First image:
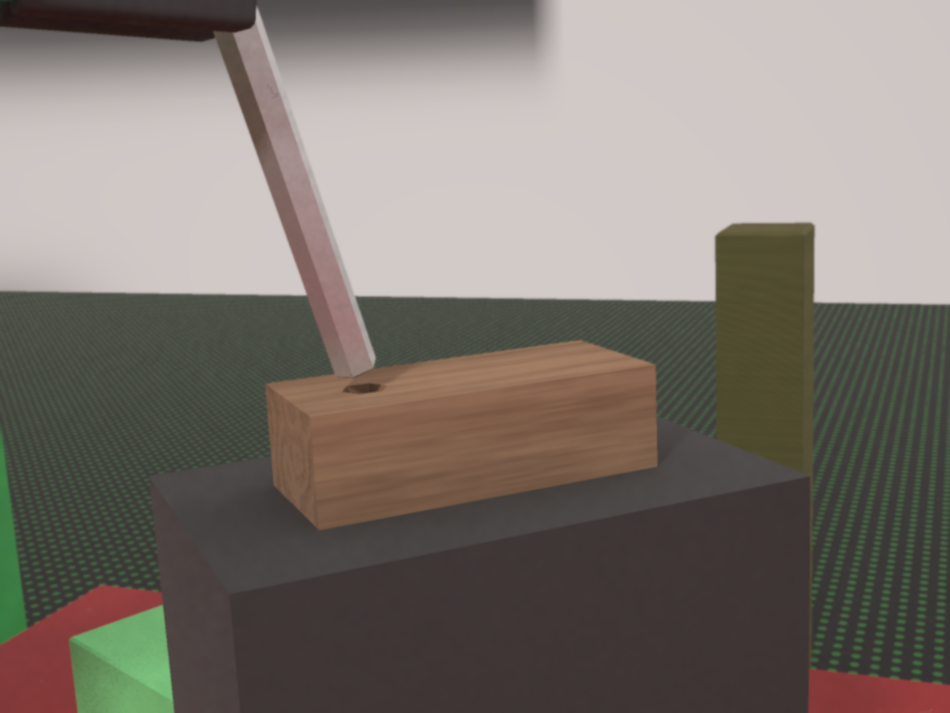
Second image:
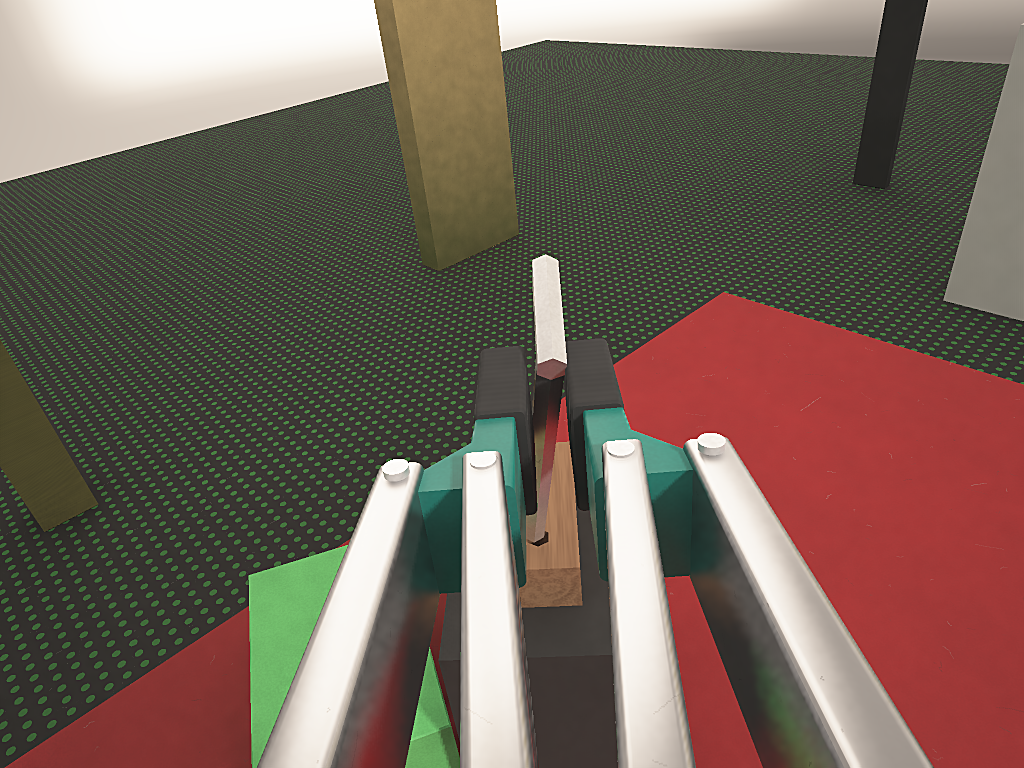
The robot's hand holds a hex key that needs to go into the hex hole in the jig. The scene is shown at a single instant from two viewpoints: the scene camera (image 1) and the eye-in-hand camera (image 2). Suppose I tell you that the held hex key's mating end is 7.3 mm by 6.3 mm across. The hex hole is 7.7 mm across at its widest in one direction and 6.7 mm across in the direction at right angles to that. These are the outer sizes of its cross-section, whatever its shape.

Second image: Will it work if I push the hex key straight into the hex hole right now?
Not yet. Tilt the hex key's back end 6° left and 18° away from the camera, pivoting on its tip. Shift the hex key 1.2 mm right and 0.6 mm away from the camera. Then guide it straight in.
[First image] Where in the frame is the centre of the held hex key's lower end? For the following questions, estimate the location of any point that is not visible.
(356, 369)
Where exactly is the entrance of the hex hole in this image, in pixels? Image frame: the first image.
(364, 388)
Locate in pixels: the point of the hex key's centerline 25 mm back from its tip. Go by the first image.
(307, 227)
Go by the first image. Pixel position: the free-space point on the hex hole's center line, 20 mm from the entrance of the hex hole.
(356, 265)
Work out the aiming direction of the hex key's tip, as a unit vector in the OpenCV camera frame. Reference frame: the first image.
[0.26, 0.87, 0.42]
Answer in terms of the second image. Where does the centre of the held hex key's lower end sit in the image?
(533, 532)
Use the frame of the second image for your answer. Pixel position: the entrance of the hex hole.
(538, 537)
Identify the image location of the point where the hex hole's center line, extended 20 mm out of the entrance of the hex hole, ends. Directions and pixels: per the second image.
(532, 490)
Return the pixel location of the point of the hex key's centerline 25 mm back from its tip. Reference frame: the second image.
(537, 492)
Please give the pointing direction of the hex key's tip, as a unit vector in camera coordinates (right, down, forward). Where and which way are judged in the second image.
[-0.02, 0.62, 0.78]
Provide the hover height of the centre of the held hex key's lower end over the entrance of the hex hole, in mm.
3.1
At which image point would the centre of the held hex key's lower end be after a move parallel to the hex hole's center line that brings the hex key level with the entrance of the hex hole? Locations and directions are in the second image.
(534, 539)
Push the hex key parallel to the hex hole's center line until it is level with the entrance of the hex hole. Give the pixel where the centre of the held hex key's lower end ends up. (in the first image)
(357, 387)
